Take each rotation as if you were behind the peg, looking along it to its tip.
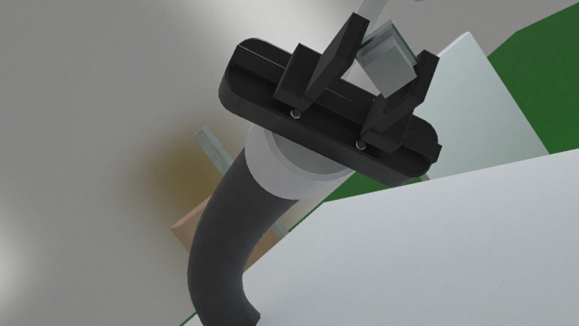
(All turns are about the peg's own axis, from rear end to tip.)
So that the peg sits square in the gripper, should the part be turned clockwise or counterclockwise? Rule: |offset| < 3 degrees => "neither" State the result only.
clockwise
